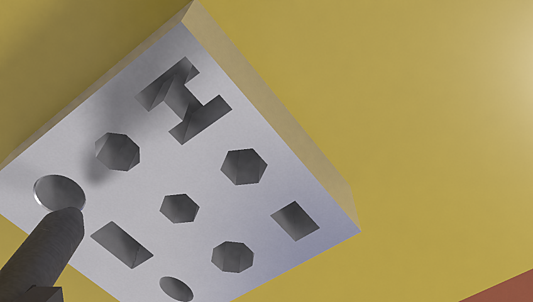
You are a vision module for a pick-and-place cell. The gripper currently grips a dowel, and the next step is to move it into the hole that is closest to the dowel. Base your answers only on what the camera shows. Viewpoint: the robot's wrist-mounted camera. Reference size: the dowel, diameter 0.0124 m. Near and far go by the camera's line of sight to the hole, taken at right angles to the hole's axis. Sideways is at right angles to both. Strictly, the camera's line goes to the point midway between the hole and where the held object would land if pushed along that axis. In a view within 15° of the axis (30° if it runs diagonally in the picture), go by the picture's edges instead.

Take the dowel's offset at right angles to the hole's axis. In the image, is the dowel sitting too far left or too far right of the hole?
Right
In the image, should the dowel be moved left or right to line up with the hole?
Left
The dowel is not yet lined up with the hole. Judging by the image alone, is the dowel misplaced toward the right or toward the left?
Toward the right
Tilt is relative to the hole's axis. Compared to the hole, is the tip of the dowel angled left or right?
Right.
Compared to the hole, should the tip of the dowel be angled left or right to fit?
Left.
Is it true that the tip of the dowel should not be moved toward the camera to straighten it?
No
